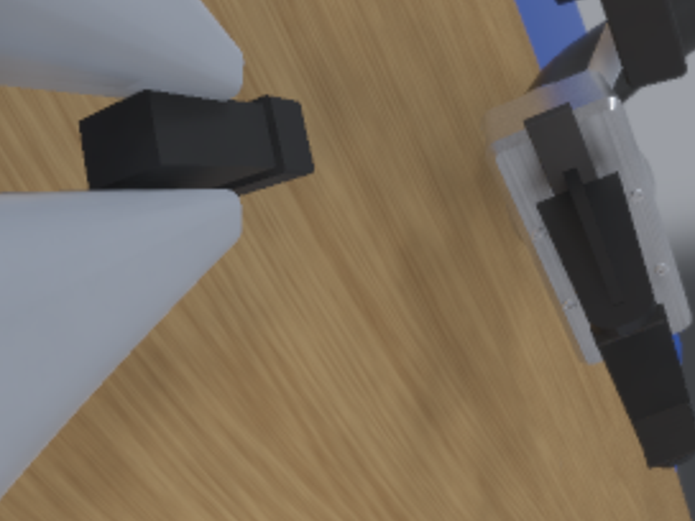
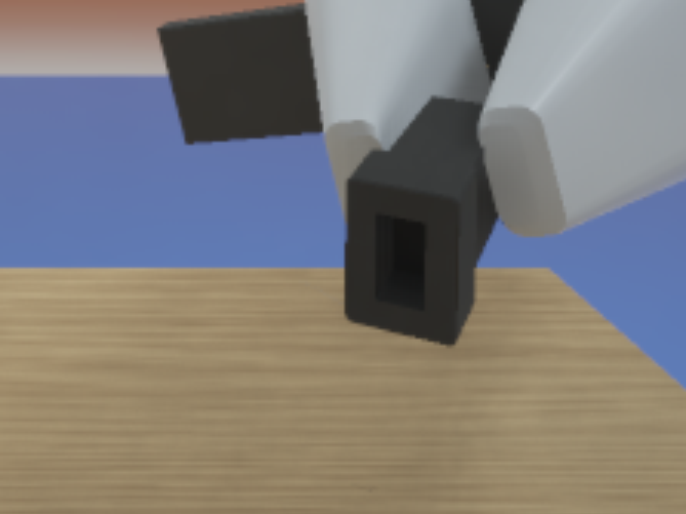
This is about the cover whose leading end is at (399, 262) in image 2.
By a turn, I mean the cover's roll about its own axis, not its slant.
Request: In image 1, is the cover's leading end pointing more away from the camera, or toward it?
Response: Away

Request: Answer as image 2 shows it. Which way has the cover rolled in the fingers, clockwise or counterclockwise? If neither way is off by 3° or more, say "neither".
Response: Clockwise
